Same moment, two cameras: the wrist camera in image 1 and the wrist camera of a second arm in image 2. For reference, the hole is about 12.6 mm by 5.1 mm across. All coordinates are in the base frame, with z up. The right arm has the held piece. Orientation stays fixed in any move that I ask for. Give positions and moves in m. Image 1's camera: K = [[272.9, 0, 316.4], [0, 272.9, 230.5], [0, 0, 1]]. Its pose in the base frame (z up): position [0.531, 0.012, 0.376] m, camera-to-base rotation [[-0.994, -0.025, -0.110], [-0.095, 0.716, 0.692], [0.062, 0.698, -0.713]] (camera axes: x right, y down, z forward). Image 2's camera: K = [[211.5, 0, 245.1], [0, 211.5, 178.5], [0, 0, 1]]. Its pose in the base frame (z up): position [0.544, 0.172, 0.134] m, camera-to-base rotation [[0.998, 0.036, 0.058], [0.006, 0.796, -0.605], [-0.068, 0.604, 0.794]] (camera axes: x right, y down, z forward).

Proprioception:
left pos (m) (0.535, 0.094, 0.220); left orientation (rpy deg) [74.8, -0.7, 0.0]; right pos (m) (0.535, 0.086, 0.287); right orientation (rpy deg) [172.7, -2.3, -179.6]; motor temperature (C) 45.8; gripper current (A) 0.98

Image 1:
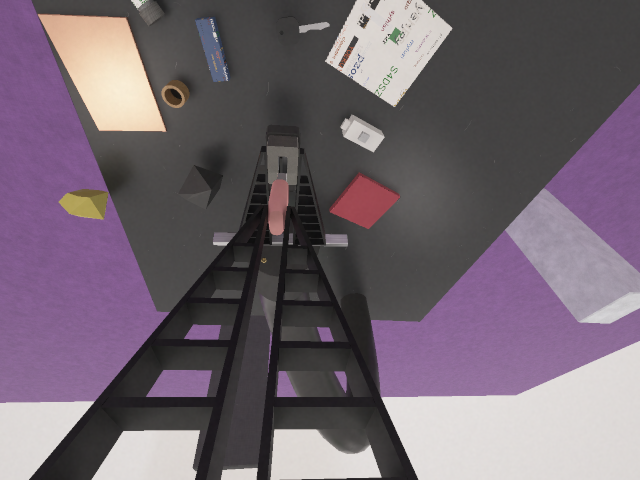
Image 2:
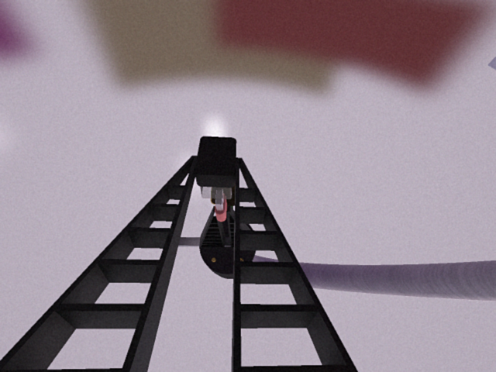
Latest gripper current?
0.98 A

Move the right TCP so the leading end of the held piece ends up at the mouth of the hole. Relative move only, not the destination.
(0.000, 0.003, -0.022)

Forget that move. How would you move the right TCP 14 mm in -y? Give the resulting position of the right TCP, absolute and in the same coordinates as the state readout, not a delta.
(0.535, 0.072, 0.287)
